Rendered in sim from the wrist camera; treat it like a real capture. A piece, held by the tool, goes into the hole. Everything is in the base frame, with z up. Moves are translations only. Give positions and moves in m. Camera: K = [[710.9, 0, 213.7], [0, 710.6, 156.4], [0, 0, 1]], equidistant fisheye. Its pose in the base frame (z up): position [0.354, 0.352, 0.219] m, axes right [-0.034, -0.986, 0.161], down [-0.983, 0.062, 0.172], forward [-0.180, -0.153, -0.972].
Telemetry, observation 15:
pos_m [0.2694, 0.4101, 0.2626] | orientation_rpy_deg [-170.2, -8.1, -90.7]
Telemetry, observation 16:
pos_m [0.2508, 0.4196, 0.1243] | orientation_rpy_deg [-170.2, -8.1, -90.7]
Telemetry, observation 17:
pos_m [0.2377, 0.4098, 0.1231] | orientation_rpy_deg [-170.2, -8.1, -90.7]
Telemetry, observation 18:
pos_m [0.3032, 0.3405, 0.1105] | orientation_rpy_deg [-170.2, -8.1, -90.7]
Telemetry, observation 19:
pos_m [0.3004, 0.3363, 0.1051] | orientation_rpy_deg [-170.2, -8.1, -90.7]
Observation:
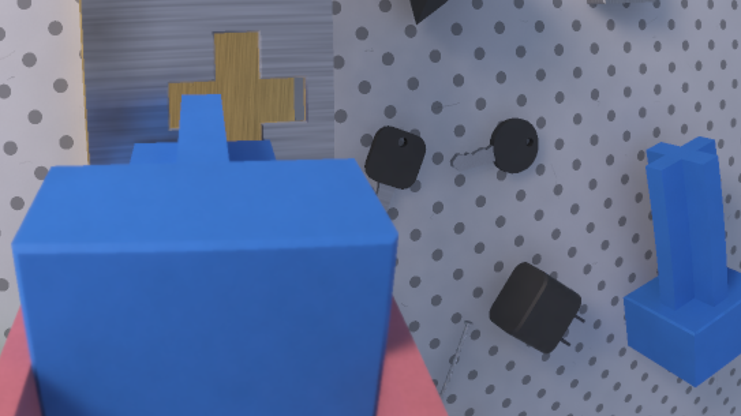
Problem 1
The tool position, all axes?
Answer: [0.3004, 0.3363, 0.1051]
